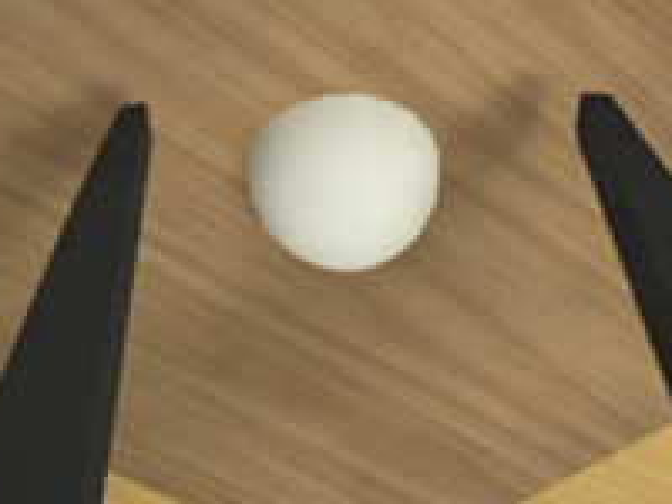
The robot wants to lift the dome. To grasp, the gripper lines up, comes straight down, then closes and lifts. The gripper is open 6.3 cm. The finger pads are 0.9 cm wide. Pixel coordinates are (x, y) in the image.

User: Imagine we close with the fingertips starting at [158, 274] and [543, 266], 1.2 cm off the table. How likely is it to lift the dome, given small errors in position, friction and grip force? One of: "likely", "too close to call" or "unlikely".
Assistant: unlikely
